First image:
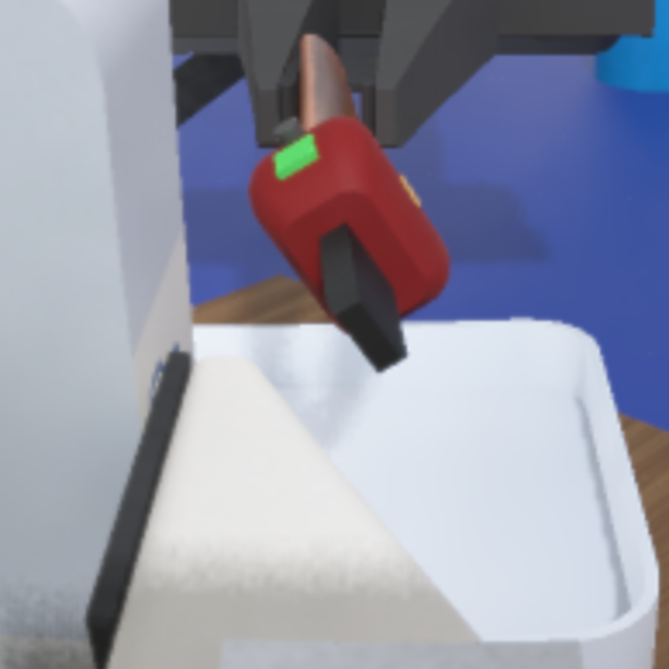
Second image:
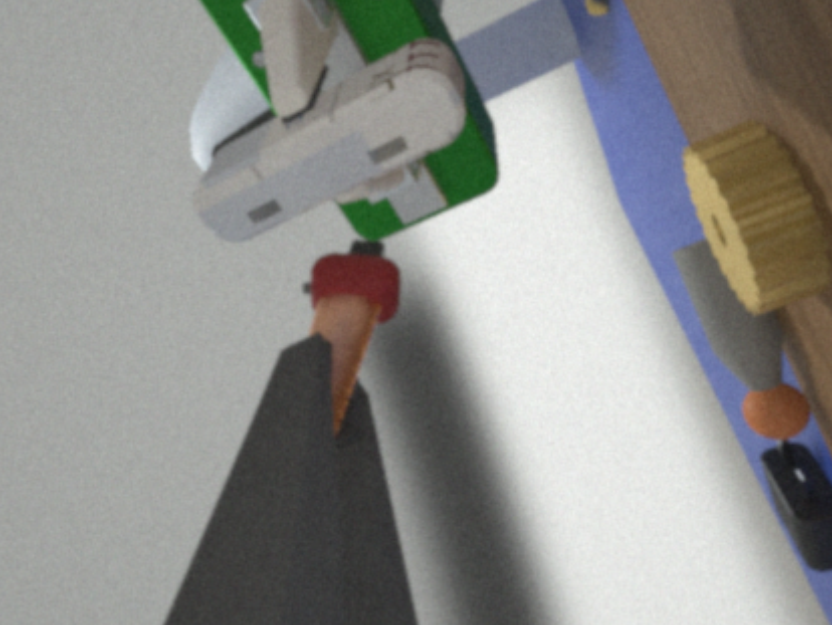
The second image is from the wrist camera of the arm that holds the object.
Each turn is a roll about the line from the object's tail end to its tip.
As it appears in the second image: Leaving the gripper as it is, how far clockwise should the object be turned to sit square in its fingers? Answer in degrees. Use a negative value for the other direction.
-31
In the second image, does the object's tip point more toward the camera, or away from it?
away
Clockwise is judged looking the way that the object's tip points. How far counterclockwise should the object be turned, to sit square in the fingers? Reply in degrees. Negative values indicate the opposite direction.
31
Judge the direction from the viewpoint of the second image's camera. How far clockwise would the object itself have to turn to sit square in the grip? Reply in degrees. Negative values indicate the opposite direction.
-31
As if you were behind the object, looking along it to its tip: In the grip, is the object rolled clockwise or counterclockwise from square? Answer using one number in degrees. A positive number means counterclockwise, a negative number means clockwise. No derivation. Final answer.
-31
